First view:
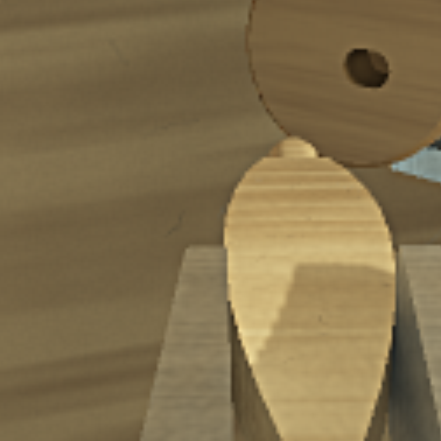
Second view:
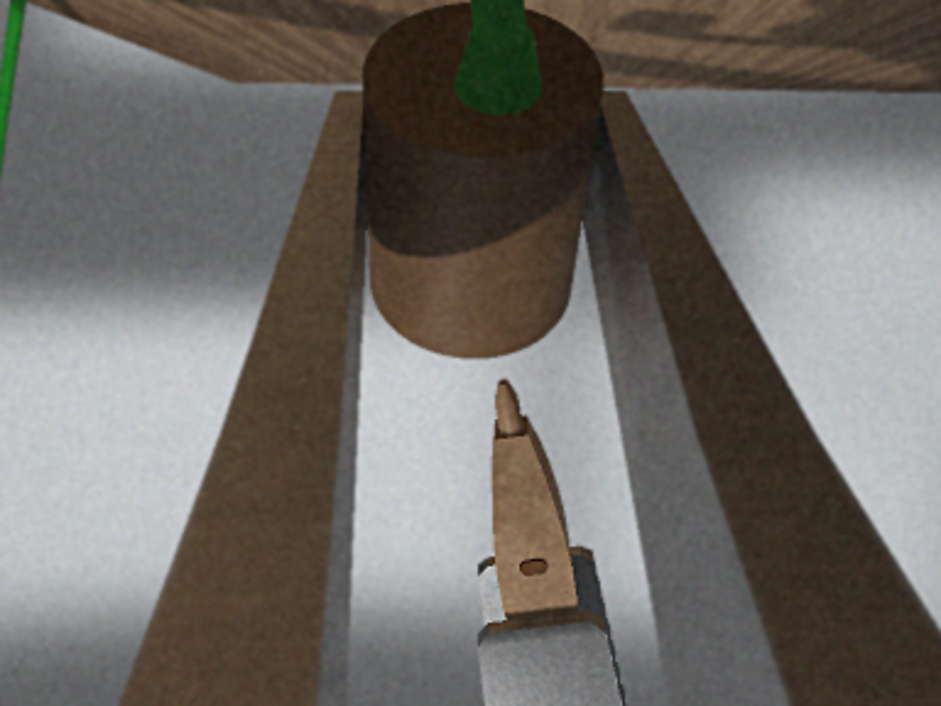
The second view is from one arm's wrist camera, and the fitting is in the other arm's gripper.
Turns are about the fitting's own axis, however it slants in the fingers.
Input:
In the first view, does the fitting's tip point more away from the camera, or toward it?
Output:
Away
